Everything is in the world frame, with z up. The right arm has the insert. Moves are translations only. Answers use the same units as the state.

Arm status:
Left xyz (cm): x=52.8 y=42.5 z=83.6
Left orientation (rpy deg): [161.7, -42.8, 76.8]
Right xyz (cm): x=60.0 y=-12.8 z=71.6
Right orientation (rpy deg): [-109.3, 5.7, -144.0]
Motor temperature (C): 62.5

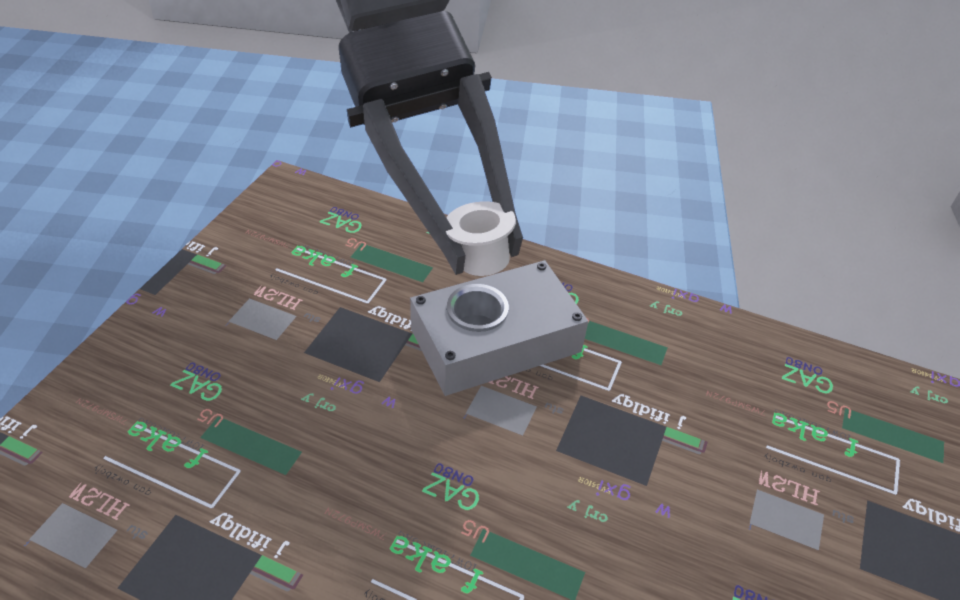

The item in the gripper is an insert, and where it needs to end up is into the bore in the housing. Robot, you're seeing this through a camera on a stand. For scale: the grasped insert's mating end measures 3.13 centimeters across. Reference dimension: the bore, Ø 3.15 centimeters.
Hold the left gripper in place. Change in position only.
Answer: x=0.0 y=0.0 z=0.0
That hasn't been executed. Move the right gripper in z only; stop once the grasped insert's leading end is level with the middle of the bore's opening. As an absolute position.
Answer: x=60.0 y=-12.8 z=66.9
